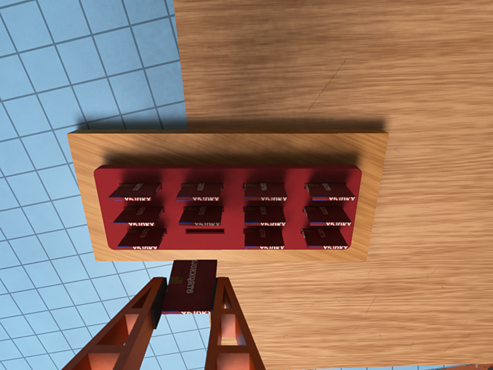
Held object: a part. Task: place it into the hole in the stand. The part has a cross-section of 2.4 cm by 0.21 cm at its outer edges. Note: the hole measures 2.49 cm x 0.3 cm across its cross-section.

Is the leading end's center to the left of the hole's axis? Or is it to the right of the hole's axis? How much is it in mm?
1 mm left
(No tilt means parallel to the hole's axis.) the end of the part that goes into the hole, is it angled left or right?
left
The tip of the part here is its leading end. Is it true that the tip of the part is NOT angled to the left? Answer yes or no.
no
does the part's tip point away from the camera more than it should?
no
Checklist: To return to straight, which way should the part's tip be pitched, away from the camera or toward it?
The tip should be pitched 11° away from the camera.
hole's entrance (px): (205, 231)
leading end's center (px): (195, 260)
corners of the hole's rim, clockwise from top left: (185, 229), (224, 229), (224, 233), (186, 233)
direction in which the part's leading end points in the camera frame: [-0.02, -0.55, 0.83]
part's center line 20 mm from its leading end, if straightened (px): (189, 285)
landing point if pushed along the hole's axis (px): (203, 230)
